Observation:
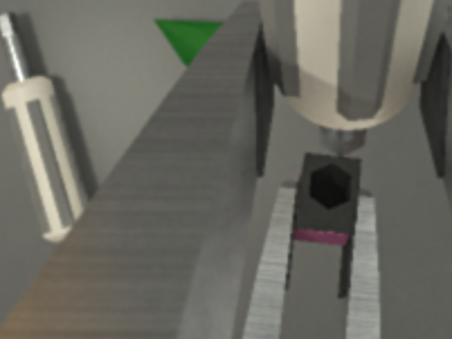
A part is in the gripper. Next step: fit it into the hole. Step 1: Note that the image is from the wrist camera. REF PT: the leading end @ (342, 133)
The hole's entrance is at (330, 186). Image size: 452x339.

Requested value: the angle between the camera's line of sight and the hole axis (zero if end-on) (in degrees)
16°

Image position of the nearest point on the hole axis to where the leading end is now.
(340, 159)

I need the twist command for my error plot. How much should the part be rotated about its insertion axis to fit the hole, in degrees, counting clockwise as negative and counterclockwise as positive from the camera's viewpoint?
-5°

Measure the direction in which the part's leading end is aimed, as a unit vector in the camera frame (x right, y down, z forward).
[-0.01, 0.44, 0.90]

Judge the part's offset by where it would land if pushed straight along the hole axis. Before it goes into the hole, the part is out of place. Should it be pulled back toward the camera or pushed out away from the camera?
Pulled back

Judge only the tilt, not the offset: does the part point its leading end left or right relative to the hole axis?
Right

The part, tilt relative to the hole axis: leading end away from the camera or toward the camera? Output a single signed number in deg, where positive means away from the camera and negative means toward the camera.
2

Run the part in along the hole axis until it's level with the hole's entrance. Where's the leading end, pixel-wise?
(332, 163)

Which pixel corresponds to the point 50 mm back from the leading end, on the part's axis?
(350, 10)
